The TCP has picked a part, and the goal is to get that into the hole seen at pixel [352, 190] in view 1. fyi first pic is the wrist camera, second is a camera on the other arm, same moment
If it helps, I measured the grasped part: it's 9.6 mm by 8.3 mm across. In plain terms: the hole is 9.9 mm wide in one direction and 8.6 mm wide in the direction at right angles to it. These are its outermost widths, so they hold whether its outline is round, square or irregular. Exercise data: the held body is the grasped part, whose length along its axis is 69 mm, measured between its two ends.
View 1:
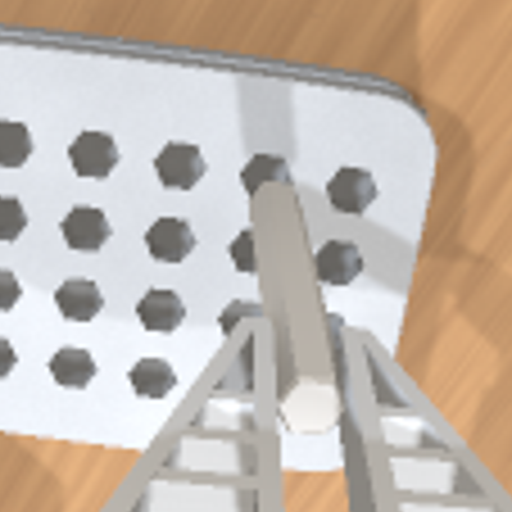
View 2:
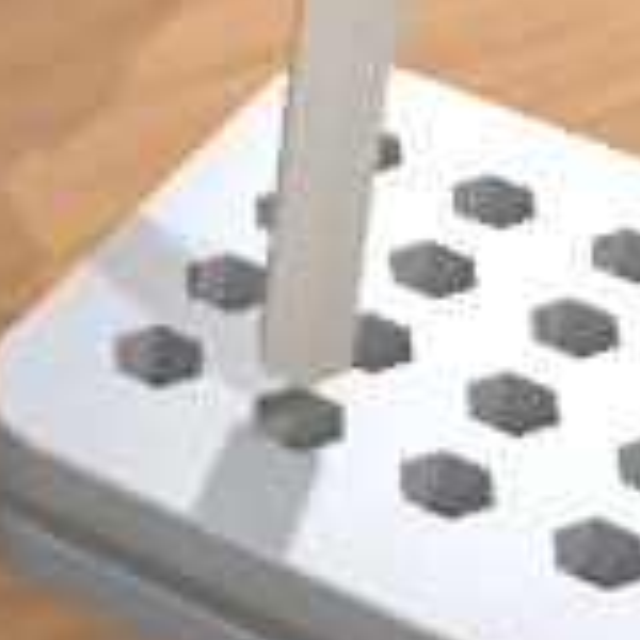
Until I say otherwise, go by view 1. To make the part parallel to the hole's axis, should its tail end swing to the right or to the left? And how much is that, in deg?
2° left

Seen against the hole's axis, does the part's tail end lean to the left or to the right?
right

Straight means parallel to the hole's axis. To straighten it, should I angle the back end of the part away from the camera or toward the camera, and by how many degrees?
Toward the camera, 4 degrees

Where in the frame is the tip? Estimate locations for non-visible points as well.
(274, 202)

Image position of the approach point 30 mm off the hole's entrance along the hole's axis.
(368, 248)

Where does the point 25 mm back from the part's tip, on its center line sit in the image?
(285, 261)

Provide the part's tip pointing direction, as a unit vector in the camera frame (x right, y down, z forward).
[-0.05, -0.49, 0.87]

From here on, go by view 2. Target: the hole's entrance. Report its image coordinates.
(158, 356)

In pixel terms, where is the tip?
(302, 361)

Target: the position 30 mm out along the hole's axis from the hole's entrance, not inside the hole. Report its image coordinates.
(188, 105)

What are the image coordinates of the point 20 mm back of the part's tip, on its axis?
(324, 185)

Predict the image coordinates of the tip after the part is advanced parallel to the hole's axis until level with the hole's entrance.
(297, 394)

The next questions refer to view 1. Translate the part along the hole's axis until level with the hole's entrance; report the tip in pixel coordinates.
(274, 195)
